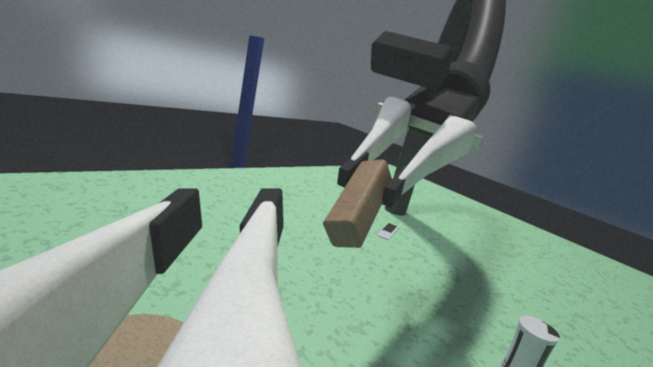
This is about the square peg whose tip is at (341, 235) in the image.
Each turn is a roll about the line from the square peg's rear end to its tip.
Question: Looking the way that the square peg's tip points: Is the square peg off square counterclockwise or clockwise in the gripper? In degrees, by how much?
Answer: clockwise, 25°
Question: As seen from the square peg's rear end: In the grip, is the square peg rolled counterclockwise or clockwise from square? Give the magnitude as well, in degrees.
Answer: clockwise, 25°
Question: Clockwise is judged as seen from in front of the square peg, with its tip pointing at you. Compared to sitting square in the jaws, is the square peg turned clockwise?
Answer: no
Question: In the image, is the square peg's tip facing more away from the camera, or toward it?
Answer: toward
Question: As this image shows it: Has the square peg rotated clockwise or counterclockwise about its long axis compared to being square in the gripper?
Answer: counterclockwise
